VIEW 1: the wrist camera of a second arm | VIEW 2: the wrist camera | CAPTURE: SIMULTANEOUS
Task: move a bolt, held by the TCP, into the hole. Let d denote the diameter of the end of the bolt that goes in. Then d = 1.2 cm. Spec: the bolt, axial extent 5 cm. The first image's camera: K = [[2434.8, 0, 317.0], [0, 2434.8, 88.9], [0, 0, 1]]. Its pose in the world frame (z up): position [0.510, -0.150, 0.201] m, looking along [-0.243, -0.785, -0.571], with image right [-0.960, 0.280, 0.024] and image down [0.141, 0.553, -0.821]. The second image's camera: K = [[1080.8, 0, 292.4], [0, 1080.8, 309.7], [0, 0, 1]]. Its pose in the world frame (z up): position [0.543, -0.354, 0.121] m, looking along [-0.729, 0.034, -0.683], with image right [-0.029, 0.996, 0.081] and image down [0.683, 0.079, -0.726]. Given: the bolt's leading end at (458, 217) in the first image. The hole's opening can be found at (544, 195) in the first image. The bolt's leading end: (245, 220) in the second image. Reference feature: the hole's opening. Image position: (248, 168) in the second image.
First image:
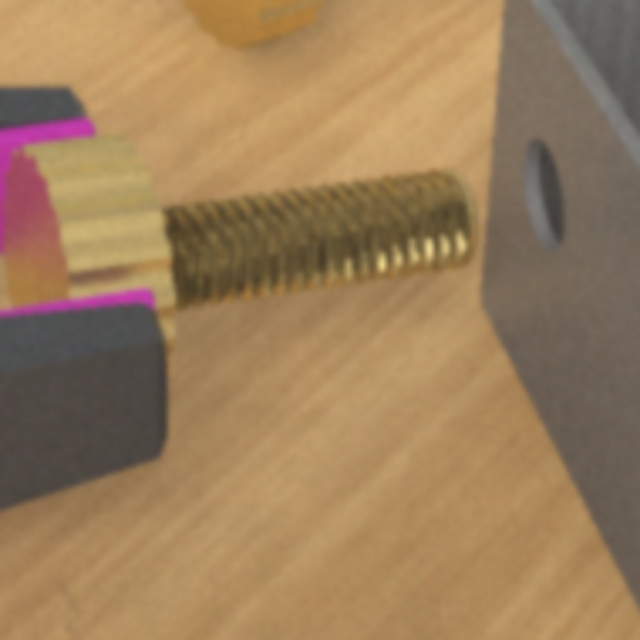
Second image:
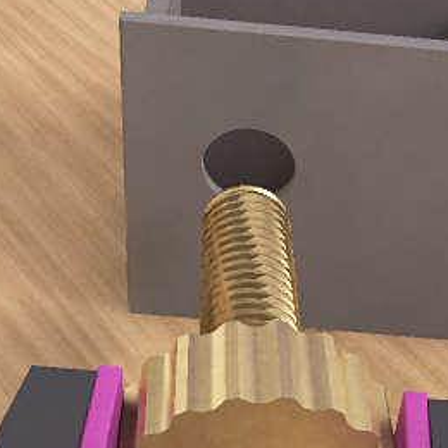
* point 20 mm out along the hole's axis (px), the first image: (378, 220)
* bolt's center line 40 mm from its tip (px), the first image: (124, 265)
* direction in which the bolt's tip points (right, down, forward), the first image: [0.93, -0.11, 0.35]
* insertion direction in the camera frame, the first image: [0.96, -0.14, 0.24]
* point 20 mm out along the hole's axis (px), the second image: (238, 260)
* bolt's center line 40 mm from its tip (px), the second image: (254, 432)
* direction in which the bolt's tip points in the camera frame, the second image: [-0.06, -0.62, 0.78]
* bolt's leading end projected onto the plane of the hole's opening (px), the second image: (250, 174)
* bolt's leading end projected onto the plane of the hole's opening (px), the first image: (544, 203)
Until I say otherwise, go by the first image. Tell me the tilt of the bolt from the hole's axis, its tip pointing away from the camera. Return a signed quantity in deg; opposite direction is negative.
+7
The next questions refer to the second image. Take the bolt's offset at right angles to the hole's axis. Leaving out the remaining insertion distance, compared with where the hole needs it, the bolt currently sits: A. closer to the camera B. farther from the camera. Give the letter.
B
